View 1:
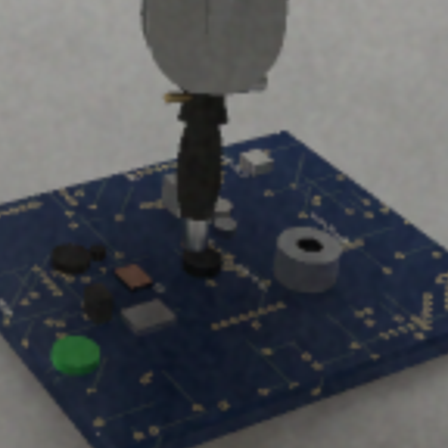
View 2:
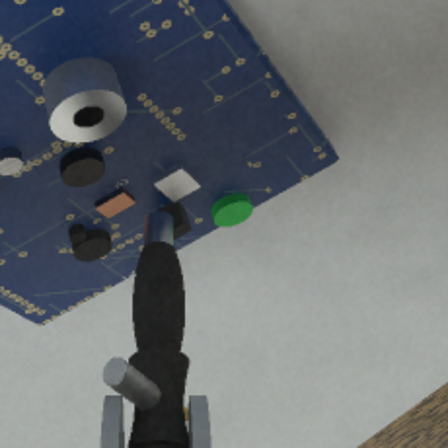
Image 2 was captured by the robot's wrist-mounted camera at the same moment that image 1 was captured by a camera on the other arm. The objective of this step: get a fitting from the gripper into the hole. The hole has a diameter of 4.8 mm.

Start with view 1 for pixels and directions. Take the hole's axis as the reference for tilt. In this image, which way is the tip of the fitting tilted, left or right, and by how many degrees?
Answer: Right, 4 degrees

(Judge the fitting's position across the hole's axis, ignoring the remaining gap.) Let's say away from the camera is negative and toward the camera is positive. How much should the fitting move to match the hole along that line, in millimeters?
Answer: -13.9 mm

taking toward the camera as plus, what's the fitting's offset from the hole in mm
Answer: +13.9 mm

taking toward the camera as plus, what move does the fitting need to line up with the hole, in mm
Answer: -13.9 mm

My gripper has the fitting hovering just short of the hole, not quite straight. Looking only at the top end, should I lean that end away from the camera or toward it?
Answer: Toward the camera.

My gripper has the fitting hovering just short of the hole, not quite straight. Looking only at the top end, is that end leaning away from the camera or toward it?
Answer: Away from the camera.

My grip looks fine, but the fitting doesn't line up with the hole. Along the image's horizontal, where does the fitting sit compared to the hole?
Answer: To the left of it.

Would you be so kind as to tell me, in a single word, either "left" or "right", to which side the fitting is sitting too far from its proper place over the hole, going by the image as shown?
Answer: left

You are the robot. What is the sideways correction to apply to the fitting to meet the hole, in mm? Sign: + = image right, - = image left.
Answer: +19.8 mm
